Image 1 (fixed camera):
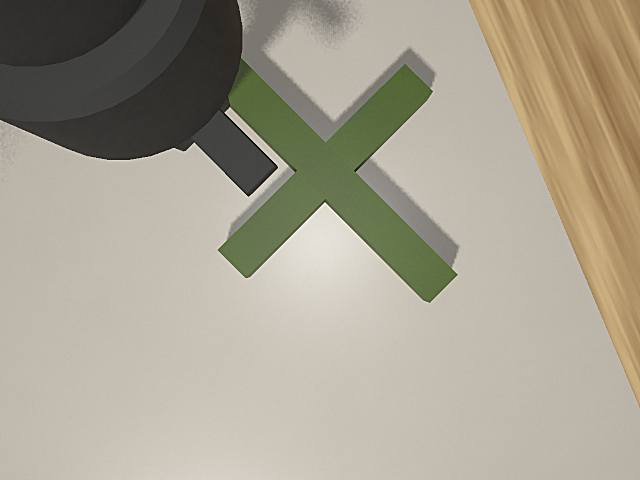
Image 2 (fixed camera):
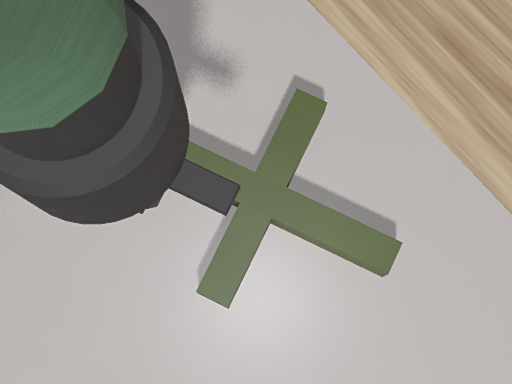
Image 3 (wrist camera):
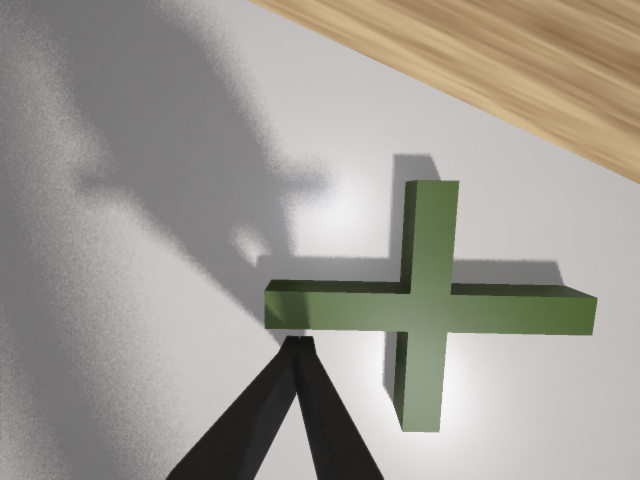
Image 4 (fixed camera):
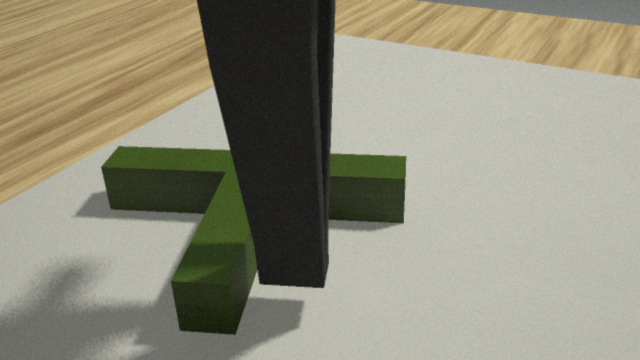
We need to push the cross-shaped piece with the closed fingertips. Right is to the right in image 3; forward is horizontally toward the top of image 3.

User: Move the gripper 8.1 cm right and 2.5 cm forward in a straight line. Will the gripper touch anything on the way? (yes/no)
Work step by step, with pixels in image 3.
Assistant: Path of the gripper's tip: [299, 355] to [467, 307]
Height above the table: 1.3 cm to 1.3 cm
After 2.1 cm, a finger hits the cross-shaped piece at [343, 330].
Answer: yes
